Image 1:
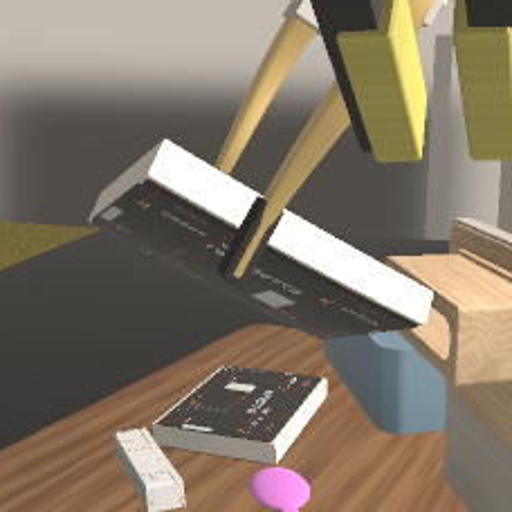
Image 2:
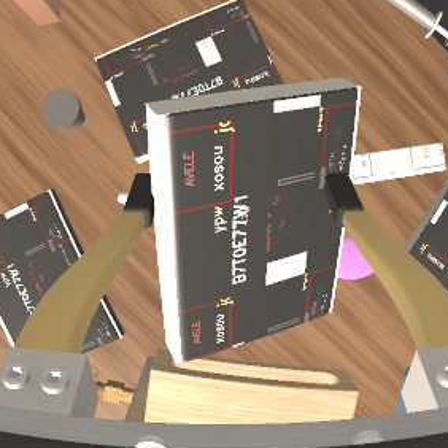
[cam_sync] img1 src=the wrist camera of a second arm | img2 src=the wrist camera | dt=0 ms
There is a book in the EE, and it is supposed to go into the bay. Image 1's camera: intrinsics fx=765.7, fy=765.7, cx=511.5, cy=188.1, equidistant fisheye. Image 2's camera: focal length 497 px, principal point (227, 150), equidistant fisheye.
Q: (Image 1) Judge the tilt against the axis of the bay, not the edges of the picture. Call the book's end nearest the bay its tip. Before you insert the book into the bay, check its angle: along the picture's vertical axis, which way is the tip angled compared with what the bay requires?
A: Down
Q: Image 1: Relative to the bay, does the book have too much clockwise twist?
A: No.
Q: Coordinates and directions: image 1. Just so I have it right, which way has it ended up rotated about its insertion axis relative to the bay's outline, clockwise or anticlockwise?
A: Anticlockwise
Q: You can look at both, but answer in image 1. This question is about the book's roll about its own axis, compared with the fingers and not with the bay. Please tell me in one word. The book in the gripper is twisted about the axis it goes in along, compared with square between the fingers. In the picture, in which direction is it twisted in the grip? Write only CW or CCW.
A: CCW
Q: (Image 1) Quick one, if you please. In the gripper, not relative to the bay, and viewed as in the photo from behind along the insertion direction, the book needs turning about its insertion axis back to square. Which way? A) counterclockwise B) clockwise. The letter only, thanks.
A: B
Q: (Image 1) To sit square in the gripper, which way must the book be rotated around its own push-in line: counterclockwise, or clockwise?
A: It must be rotated clockwise, by 24 degrees.
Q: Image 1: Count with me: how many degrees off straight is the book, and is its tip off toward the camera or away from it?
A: 18 degrees, away from the camera.
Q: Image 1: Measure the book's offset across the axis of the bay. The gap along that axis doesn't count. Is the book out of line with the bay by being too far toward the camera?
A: Yes
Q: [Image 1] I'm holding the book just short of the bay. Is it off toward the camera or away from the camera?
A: It's off toward the camera.
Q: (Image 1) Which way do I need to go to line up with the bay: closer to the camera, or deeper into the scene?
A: Deeper into the scene.
